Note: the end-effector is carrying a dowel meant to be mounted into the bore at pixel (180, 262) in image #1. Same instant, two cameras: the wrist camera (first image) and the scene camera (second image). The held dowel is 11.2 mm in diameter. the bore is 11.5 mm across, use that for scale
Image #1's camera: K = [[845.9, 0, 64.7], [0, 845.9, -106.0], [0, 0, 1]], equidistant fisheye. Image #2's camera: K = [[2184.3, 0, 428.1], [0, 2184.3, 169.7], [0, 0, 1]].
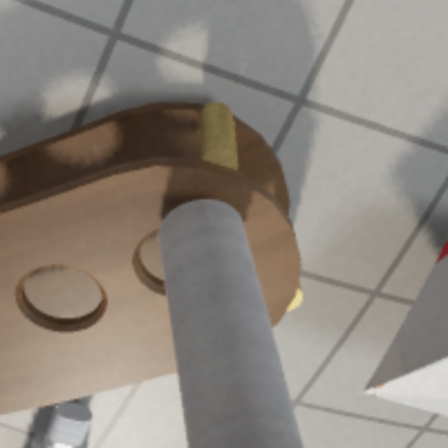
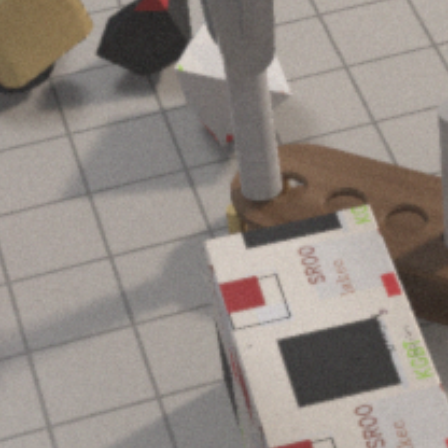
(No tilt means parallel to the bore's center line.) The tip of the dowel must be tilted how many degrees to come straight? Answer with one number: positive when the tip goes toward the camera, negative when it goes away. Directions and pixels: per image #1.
-4°

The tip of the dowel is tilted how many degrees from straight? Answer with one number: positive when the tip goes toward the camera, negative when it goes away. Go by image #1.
+4°

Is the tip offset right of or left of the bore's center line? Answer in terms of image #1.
Right

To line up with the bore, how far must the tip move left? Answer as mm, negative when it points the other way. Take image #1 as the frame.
2.6

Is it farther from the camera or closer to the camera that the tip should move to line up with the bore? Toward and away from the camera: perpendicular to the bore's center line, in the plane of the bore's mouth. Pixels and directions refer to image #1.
Farther

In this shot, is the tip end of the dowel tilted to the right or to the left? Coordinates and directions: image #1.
It's tilted to the left.

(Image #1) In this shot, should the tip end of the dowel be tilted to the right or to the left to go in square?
It should be tilted to the right.

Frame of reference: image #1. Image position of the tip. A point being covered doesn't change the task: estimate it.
(200, 232)

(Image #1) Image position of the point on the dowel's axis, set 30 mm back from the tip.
(237, 409)

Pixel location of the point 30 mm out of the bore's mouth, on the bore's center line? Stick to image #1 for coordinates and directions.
(175, 427)

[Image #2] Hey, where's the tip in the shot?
(262, 189)

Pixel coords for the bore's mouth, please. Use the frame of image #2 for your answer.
(284, 186)

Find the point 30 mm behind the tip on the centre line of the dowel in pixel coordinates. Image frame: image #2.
(248, 95)

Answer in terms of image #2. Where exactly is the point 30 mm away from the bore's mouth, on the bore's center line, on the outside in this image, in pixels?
(274, 102)

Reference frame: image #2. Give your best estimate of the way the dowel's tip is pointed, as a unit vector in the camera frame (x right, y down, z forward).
[0.08, 0.84, 0.54]

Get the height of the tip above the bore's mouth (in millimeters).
1.2 mm

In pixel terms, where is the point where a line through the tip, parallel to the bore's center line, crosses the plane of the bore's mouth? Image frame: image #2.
(262, 192)

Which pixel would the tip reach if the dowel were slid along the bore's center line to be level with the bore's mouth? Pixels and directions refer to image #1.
(200, 227)
